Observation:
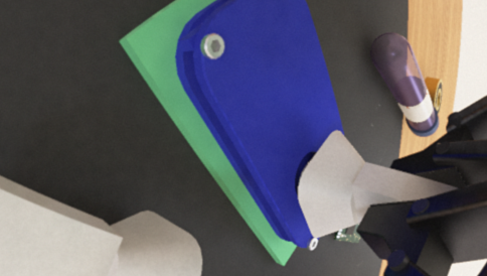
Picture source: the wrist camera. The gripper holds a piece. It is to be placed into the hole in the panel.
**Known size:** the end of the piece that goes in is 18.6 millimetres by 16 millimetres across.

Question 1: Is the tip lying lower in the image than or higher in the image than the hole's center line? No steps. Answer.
lower

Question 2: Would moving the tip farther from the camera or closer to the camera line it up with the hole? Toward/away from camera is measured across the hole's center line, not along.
closer

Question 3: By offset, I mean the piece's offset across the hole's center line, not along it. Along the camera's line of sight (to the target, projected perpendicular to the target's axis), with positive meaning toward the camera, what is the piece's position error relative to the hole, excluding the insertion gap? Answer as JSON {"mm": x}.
{"mm": -2.1}
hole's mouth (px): (308, 175)
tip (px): (310, 180)
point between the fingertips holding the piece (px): (388, 207)
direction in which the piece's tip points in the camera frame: [-0.78, -0.29, 0.56]
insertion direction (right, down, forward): [-0.78, -0.29, 0.56]
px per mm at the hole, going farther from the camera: 1.4
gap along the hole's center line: 0.2 mm
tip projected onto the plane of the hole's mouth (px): (310, 180)
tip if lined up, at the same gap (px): (309, 175)
